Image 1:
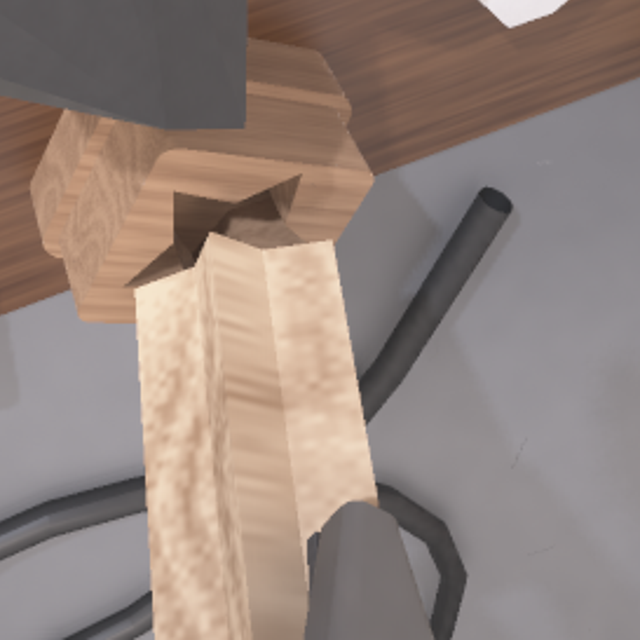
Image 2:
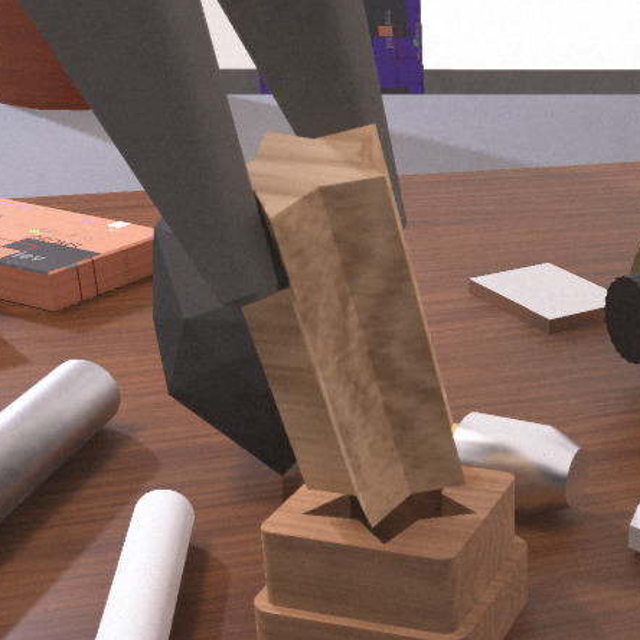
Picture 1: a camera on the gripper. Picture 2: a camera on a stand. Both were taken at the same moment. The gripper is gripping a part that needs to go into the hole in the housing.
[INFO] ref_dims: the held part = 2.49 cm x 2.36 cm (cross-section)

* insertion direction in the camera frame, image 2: [-0.04, 0.90, 0.43]
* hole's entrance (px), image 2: [392, 500]
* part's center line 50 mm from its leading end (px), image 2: [303, 179]
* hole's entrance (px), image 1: [228, 246]
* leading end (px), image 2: [392, 469]
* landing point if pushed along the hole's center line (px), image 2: [393, 500]
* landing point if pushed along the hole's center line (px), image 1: [229, 246]

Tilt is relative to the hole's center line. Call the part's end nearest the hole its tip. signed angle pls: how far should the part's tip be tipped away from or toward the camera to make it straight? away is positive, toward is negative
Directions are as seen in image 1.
+10°

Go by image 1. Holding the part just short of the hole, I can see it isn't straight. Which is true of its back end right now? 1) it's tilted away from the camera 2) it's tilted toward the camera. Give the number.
1
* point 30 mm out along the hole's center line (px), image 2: [383, 317]
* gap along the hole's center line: 5.4 mm
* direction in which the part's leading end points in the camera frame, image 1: [-0.14, -0.77, 0.63]
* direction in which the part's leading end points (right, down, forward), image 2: [0.11, 0.76, 0.64]

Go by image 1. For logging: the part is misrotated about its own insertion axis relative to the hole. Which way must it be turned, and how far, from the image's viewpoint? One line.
counterclockwise 9 degrees
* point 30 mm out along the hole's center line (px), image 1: [311, 451]
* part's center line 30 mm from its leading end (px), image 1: [272, 533]

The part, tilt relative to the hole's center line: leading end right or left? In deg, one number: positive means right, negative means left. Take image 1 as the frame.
14

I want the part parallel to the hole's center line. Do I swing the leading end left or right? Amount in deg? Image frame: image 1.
left, 14 degrees
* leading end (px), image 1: [242, 278]
